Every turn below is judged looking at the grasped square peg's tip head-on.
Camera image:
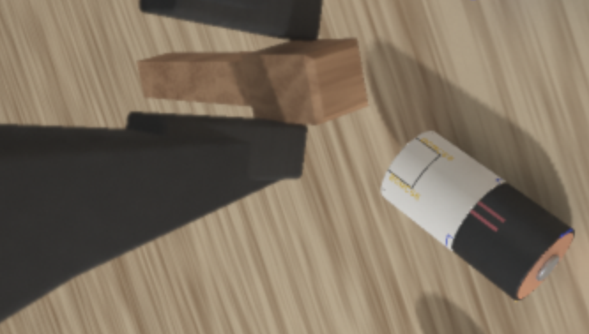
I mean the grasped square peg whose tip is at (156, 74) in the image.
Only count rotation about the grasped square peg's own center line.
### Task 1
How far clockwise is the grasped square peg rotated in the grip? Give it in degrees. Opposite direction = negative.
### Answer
20

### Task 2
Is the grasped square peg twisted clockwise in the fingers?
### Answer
yes
